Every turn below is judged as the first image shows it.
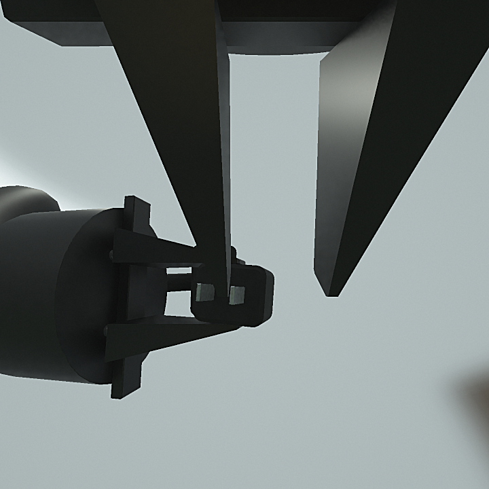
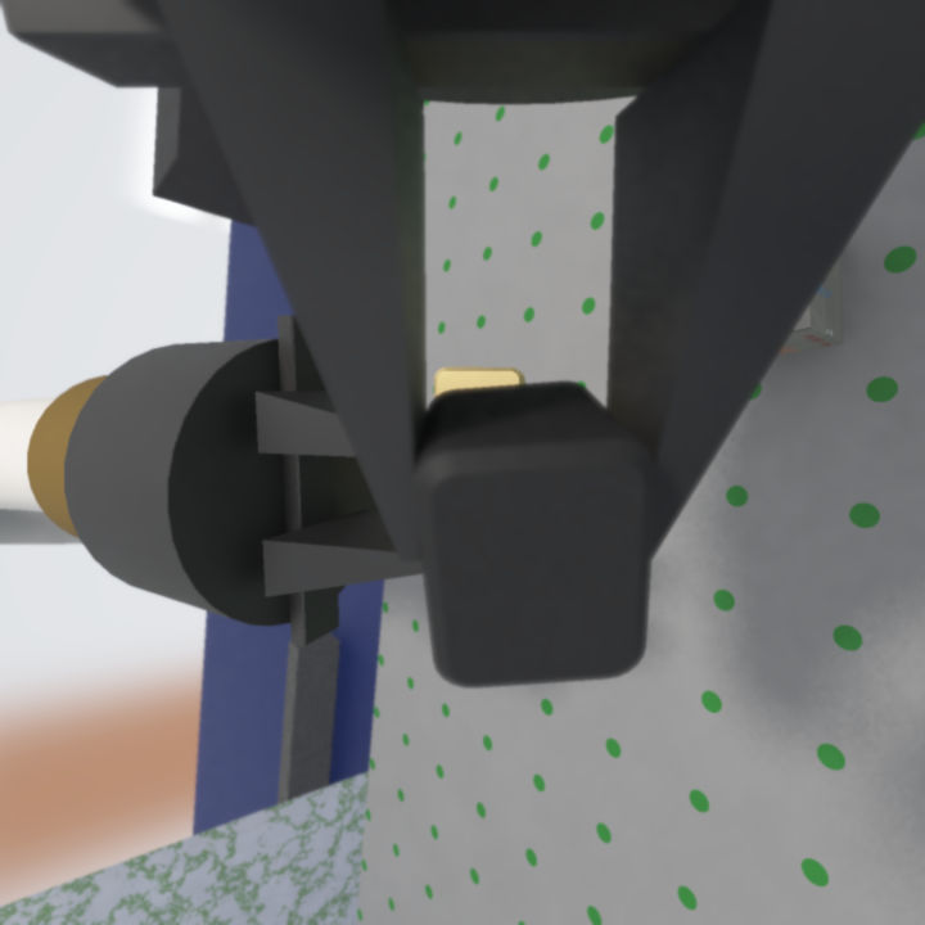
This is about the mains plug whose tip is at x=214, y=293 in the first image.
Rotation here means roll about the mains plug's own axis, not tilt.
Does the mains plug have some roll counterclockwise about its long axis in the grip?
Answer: No
